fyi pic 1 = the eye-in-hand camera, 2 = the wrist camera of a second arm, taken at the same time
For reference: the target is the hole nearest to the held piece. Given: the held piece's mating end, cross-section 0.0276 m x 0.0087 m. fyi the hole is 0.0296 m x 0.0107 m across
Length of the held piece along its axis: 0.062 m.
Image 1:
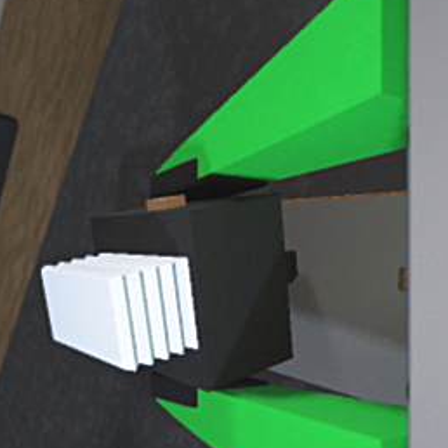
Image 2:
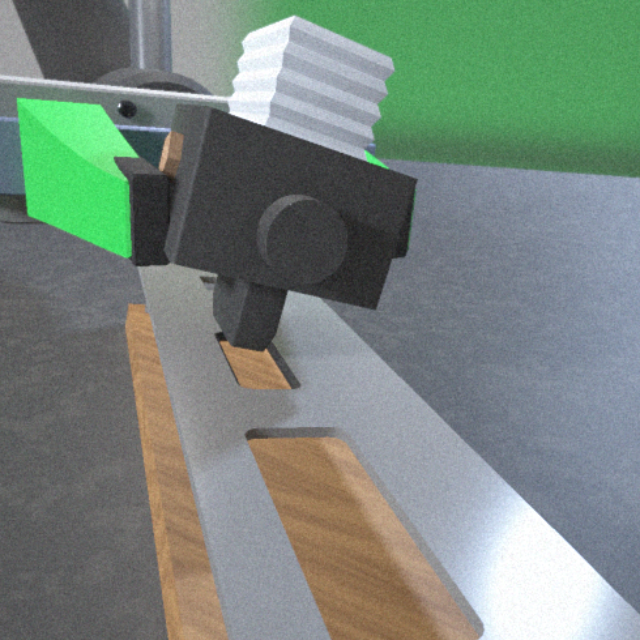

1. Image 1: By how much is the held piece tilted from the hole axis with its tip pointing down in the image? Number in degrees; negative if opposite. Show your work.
Tip at (265, 261)
50 mm back along its center line: (121, 301)
If it were straight, that would be at (115, 272)
The difference has a component of 29.9 px down in the image
At about 4.03 px/mm, that's 29.9 / 4.03 = 7.4 mm
Its back end leans asin(7.4 / 50) = 9° that way, so its tip points up in the image
Answer: -9

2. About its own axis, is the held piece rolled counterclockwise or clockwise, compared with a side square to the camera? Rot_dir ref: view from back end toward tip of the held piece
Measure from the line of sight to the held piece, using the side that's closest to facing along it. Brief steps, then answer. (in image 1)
Across its tip, its midline runs from (264, 249) to (266, 273)
Square to the camera, that would run from (262, 249) to (268, 273)
So it's rolled about 14° clockwise
Answer: Clockwise

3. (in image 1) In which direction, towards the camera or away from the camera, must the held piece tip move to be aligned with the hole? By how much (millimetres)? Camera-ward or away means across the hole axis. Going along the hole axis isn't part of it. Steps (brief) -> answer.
Image 1: tip at (265, 261), hole at (246, 266)
Image 2: tip at (236, 332), hole at (254, 358)
Let g be the gap along the axis, d the offset away from image 1's camera, and s the offset downward in image 1
s ≈ -1.1 mm
In image 1 it looks -5.3 mm out along the axis: 0.74 g + 0.68 d = -5.3
In image 2 it looks 5.2 mm out along the axis: 0.93 g - 0.34 d + 0.13 s = 5.2
Solving: g = 2.1 mm, d = -10.0 mm
Answer: 10.0 mm away

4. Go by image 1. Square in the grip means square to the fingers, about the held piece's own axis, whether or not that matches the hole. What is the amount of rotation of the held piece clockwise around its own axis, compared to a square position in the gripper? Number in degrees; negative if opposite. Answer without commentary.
7
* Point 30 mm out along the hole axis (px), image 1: (166, 272)
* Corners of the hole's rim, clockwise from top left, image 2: (217, 332), (263, 335), (297, 387), (243, 386)
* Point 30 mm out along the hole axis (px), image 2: (273, 218)
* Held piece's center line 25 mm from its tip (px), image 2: (266, 224)
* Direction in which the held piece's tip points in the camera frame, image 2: [-0.30, 0.93, 0.23]
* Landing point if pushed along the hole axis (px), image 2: (235, 341)
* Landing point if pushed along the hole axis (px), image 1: (270, 261)
